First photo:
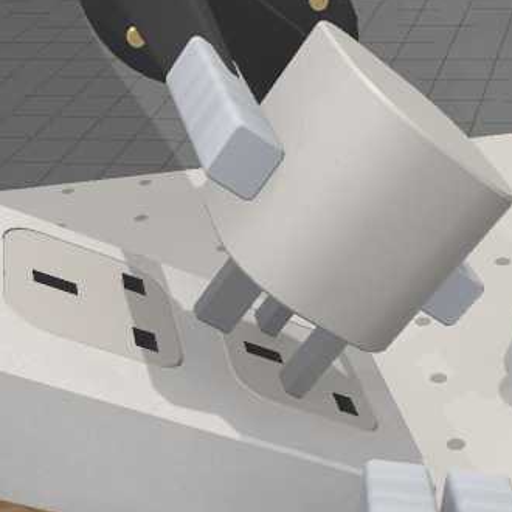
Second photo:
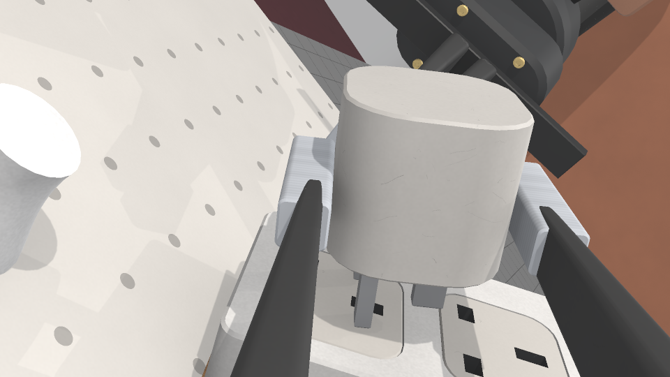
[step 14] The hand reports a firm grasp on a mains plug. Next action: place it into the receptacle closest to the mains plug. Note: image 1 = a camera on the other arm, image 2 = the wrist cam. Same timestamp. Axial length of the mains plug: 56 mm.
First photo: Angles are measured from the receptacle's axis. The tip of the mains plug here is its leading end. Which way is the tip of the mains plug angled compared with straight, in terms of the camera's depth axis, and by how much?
Toward the camera, 3.3°
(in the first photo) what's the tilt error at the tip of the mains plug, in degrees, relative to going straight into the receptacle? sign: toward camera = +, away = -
+3.3°
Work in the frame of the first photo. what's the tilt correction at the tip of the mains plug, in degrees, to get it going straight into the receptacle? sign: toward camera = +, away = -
-3.3°
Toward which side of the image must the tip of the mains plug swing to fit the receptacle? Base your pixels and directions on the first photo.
Right
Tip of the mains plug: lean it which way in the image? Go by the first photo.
Right
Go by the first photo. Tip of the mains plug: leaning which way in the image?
Left
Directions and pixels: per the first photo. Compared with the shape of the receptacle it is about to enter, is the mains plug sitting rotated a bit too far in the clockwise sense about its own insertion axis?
No
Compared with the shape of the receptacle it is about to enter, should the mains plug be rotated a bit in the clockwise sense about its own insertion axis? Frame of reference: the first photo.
Yes
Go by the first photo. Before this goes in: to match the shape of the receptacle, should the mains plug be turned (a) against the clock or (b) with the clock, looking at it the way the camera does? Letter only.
b
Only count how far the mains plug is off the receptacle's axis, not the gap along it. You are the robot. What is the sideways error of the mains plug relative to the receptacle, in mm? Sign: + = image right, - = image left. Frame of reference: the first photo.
-12.5 mm
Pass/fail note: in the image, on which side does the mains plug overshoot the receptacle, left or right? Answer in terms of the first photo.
Left
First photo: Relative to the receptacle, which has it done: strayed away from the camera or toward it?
toward
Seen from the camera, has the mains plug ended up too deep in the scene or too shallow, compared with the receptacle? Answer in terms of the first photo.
Too shallow
